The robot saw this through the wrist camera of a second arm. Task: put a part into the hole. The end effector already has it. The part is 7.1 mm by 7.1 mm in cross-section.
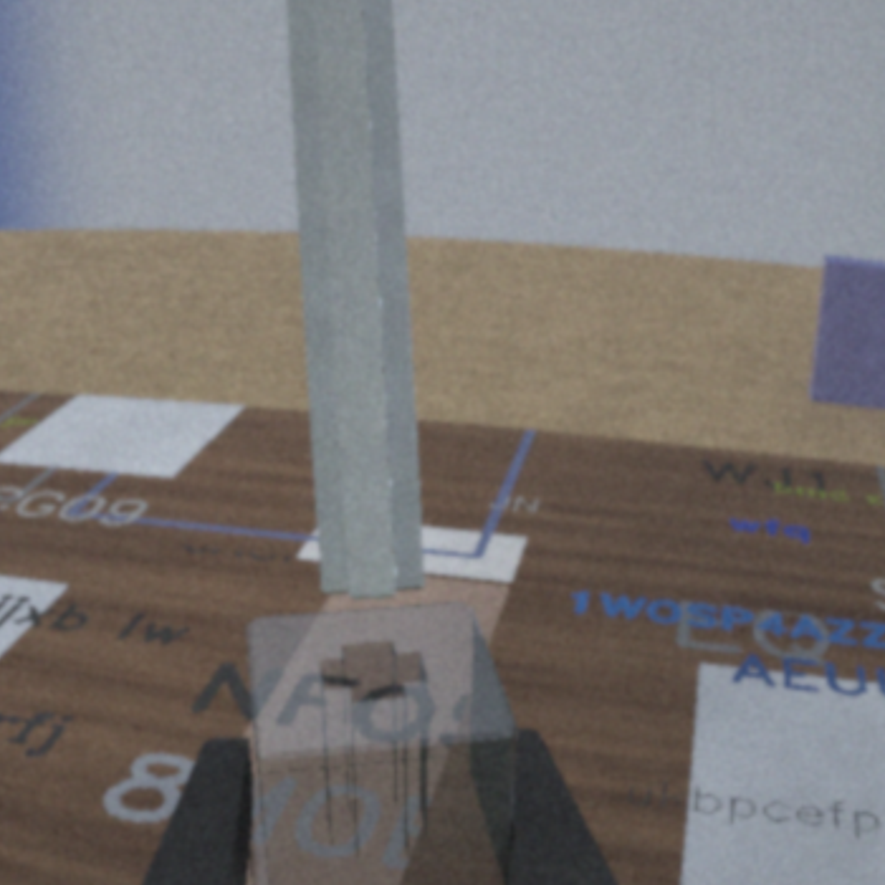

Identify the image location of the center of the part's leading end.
(373, 588)

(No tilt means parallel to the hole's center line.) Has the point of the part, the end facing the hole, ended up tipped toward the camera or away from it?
Toward the camera

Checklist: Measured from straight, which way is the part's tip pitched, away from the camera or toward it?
The tip is pitched 18° toward the camera.

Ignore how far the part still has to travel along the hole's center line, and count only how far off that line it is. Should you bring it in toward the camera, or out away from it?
Out away from it

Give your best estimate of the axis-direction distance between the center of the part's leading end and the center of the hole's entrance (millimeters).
10.2

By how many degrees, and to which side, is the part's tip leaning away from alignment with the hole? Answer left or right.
2 degrees, right

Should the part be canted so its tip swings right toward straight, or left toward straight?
Left

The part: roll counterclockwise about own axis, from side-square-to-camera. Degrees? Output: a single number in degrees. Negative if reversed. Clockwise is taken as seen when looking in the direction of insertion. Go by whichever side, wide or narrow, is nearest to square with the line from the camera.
-2

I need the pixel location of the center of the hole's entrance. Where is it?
(373, 670)

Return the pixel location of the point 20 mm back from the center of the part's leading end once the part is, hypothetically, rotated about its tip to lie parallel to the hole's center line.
(368, 313)

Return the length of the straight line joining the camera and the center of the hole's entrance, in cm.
9.4 cm

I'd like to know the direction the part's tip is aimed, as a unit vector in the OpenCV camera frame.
[0.06, 0.98, 0.20]

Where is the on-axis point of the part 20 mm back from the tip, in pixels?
(356, 301)

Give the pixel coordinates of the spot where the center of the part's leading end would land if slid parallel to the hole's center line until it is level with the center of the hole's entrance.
(376, 706)
